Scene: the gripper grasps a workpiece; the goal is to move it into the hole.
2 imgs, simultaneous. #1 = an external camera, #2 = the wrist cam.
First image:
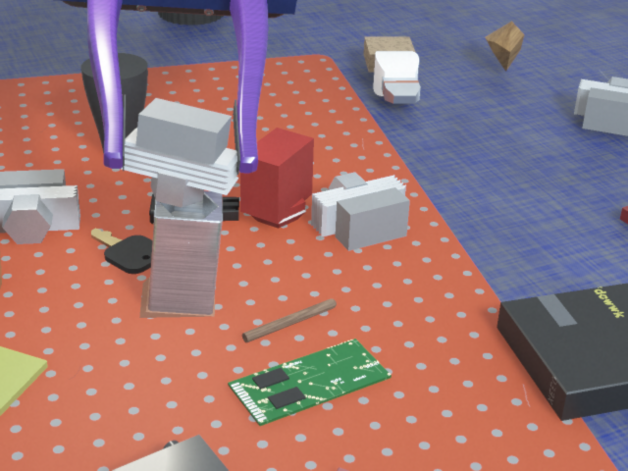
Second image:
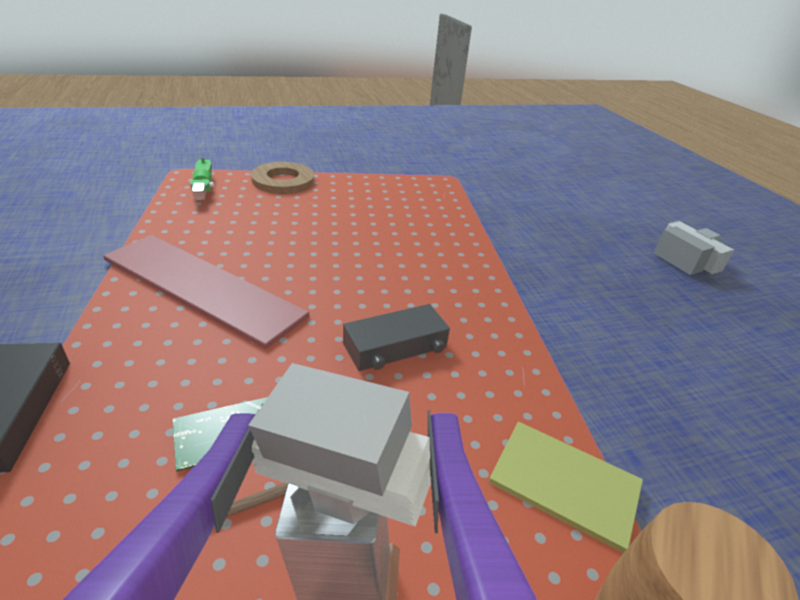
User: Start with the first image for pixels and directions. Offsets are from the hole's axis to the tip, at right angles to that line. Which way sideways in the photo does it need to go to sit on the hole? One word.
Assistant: right
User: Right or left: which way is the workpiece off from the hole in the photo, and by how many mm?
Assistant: Left, 6 mm
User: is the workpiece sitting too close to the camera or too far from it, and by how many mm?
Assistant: too close to the camera, 1 mm
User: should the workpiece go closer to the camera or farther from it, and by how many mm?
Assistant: farther from the camera, 1 mm
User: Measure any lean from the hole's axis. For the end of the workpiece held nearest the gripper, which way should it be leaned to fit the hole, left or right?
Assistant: left
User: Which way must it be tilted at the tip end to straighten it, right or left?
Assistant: right
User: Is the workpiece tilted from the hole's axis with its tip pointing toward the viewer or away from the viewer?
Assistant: toward
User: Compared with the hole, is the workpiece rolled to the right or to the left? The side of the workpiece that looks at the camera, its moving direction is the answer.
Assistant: left
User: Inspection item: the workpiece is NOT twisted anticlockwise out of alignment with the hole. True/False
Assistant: True
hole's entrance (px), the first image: (189, 204)
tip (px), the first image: (176, 195)
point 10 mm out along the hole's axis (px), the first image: (190, 184)
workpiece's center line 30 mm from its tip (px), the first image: (183, 133)
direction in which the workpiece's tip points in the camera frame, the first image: [-0.17, 0.87, 0.46]
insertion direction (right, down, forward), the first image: [-0.13, 0.84, 0.53]
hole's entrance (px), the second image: (332, 498)
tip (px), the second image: (350, 487)
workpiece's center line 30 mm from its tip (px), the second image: (335, 428)
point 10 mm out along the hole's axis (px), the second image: (328, 479)
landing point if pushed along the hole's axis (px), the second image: (351, 496)
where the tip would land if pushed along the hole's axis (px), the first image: (175, 204)
